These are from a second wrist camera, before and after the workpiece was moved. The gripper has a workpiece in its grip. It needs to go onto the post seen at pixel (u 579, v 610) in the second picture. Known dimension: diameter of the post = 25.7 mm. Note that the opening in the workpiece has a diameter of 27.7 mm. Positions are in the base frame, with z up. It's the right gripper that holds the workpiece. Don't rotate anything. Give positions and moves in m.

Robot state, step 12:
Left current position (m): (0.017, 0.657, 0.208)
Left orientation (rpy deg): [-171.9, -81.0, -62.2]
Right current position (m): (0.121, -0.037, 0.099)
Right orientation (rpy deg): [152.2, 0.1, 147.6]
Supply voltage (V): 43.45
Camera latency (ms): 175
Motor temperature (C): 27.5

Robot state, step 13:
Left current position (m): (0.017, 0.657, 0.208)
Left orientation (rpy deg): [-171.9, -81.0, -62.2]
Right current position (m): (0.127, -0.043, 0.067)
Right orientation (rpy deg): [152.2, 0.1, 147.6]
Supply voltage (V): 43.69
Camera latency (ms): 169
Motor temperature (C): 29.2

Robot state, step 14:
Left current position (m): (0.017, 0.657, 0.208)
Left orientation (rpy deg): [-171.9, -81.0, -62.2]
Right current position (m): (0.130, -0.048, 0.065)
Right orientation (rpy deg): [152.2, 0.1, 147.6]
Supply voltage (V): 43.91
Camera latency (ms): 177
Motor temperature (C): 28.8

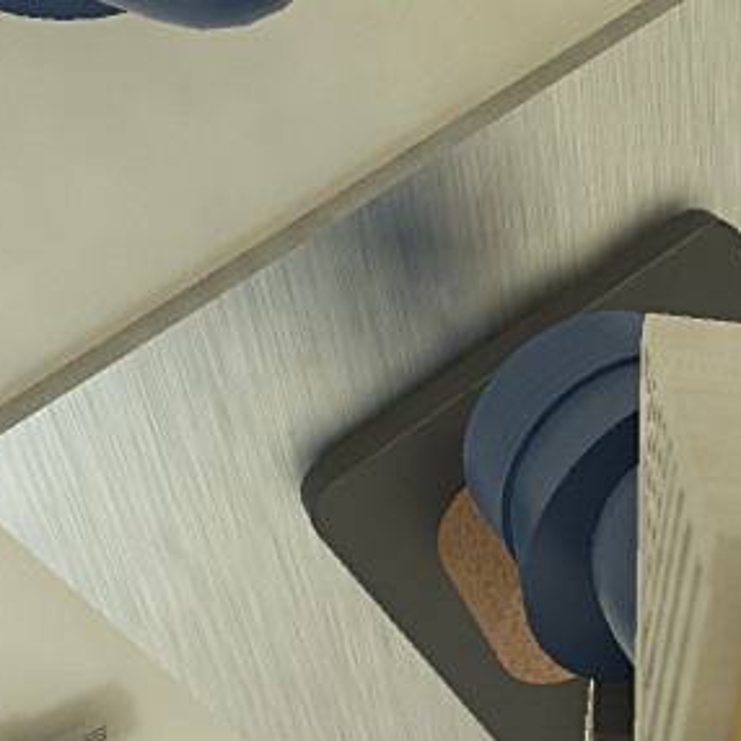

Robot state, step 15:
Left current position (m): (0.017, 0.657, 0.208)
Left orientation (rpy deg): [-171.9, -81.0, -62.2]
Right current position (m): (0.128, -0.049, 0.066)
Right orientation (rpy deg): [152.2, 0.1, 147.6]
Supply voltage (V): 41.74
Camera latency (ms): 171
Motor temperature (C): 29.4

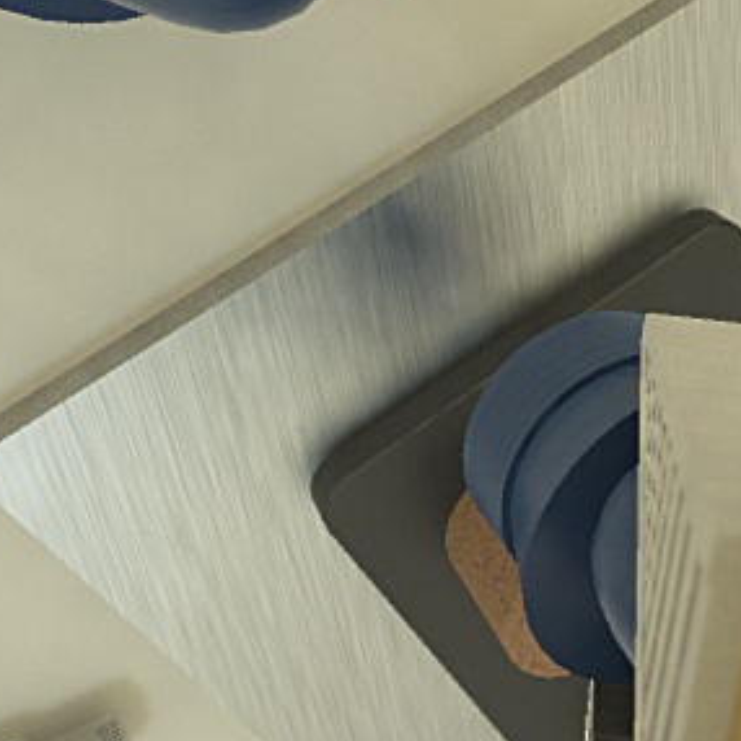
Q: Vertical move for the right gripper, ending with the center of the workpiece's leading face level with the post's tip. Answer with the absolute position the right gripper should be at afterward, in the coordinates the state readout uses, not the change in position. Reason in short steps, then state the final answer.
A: Now at (0.128, -0.049, 0.066)
Move by (0.000, 0.000, -0.002)
x: 0.128 + 0.000 = 0.128
y: -0.049 + 0.000 = -0.049
z: 0.066 - 0.002 = 0.064
Answer: (0.128, -0.049, 0.064)
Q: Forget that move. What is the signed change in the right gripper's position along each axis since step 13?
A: (0.001, -0.006, -0.001)
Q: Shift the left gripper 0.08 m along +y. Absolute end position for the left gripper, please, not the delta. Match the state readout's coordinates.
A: (0.017, 0.737, 0.208)
